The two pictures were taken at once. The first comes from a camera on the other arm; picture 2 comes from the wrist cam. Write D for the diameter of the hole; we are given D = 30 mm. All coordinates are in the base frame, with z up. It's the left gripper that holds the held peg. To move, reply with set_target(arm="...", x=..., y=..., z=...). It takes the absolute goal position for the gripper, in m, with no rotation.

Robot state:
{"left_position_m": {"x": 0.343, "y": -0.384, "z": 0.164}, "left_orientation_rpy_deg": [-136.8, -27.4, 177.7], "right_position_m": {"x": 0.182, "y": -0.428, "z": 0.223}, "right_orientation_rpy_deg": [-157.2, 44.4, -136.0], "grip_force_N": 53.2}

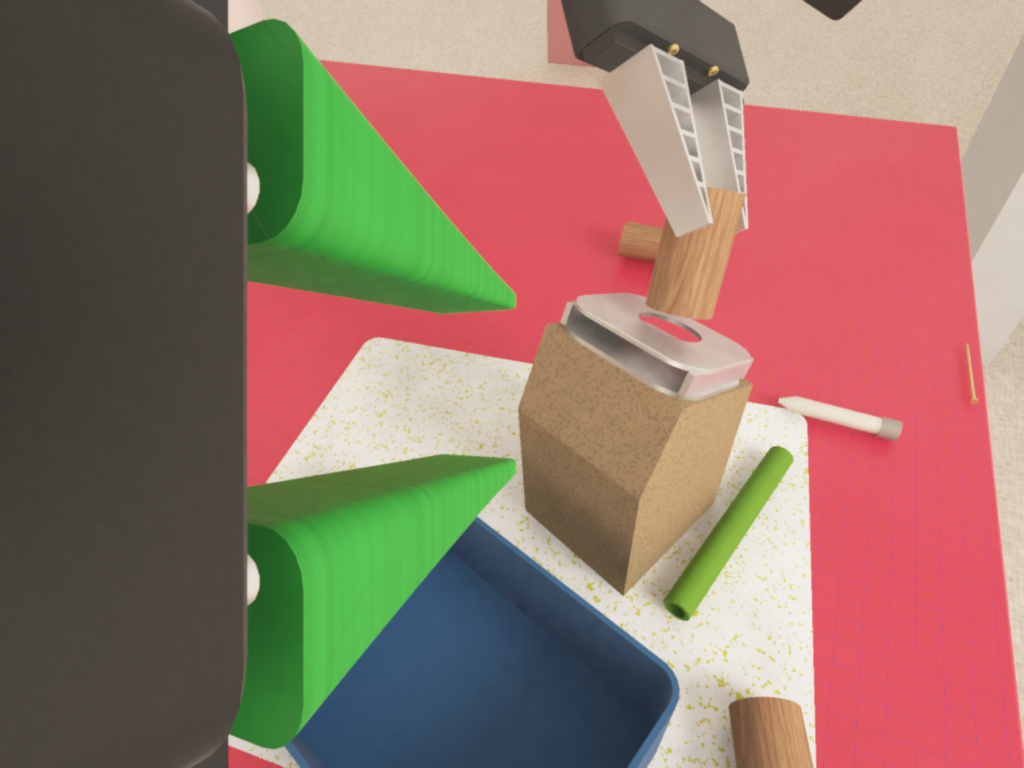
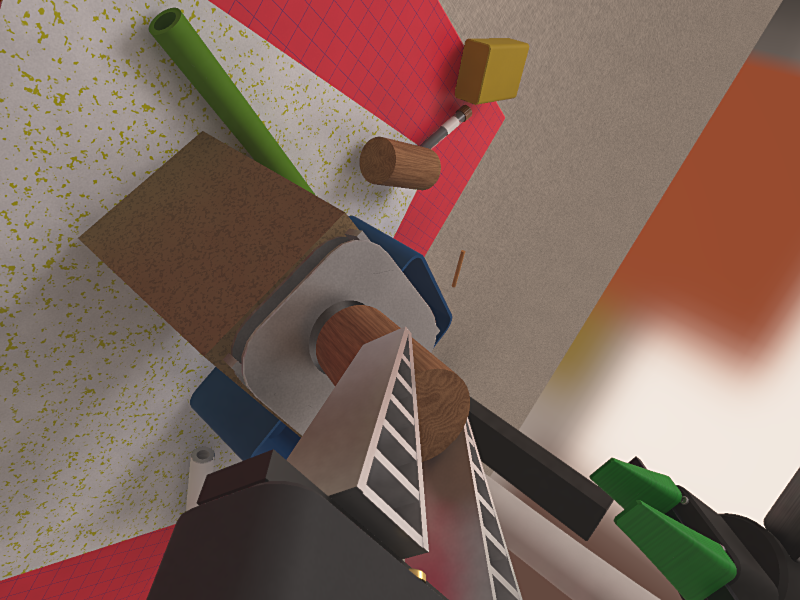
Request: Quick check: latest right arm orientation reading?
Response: [-157.2, 44.4, -136.0]
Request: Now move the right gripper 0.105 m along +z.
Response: set_target(arm="right", x=0.182, y=-0.428, z=0.328)
